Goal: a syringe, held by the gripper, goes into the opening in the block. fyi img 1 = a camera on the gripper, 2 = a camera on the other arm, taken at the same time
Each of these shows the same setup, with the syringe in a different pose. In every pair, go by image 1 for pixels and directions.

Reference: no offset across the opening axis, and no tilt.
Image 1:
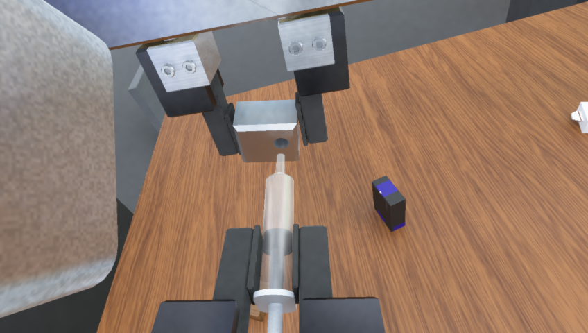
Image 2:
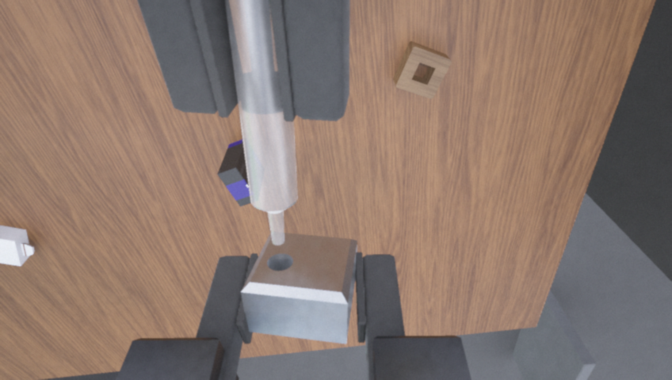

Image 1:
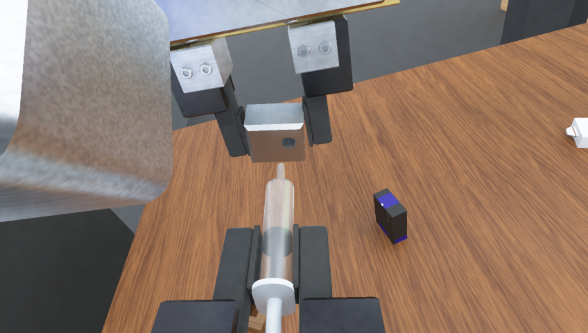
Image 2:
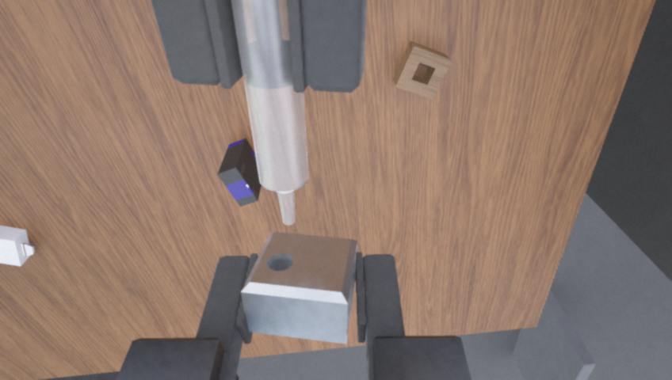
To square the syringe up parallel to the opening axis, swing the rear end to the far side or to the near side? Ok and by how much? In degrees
5° to the far side
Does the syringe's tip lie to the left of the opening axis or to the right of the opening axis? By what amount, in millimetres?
3 mm left
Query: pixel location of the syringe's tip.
(281, 165)

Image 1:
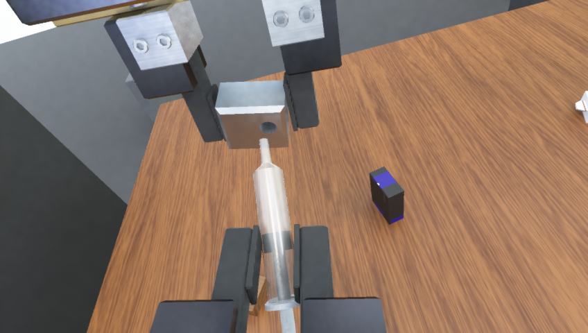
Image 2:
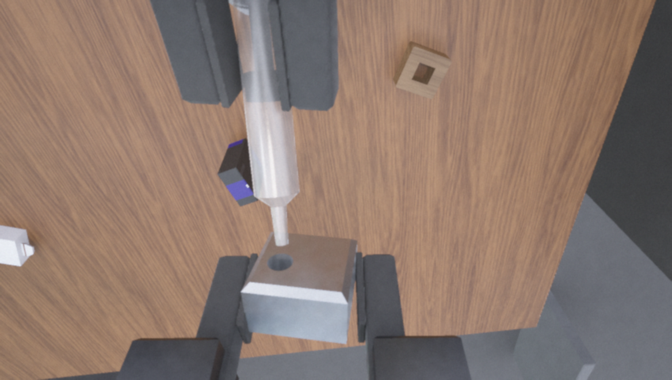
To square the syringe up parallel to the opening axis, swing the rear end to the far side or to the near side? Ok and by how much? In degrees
19° to the near side
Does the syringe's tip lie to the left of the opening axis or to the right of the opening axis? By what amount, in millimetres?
2 mm left
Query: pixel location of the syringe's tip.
(263, 139)

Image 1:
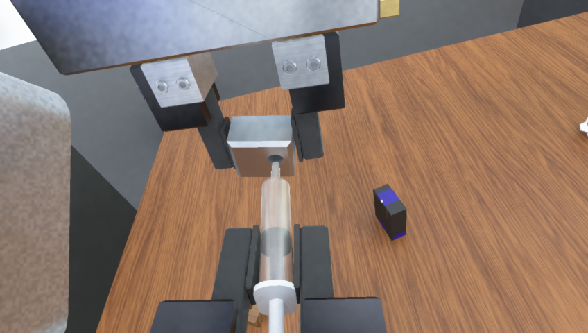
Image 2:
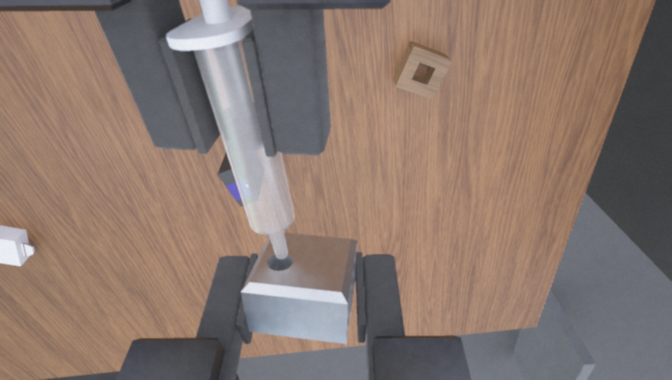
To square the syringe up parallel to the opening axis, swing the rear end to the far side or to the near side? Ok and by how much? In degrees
9° to the far side
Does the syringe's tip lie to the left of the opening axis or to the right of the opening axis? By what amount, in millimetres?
0 mm
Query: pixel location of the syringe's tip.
(275, 164)

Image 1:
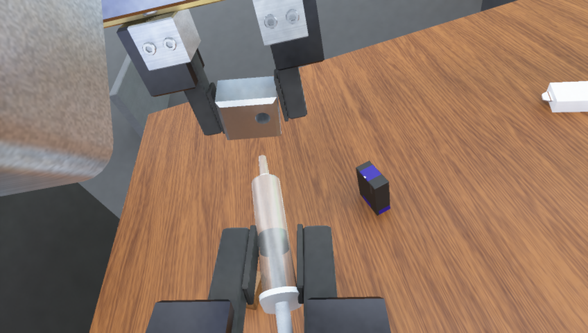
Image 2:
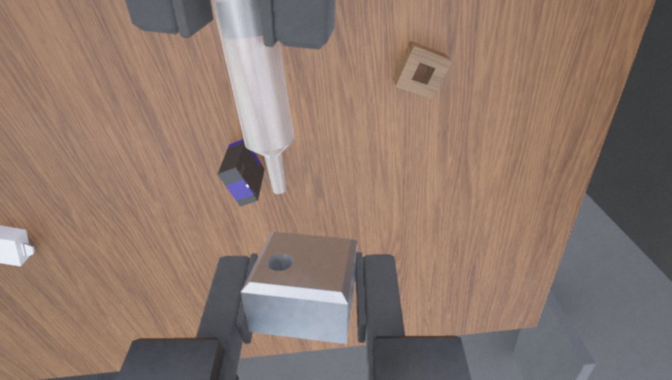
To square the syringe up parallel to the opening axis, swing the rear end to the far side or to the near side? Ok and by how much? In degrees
1° to the far side
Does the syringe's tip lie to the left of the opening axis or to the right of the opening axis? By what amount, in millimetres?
0 mm
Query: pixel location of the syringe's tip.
(262, 157)

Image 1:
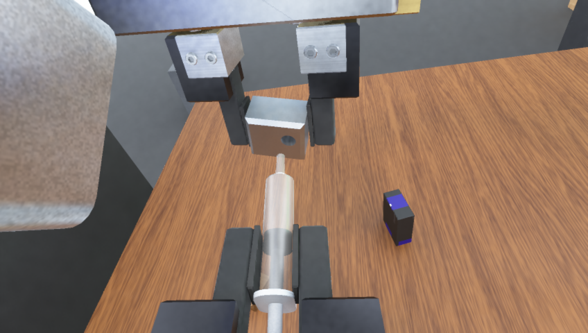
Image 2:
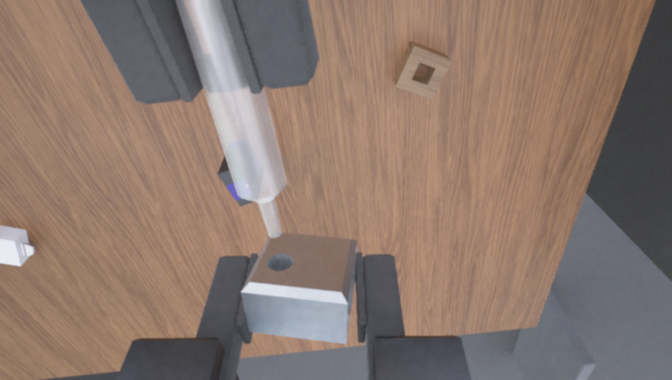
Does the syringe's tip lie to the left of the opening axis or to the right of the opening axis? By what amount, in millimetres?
2 mm left
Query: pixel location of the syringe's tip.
(280, 155)
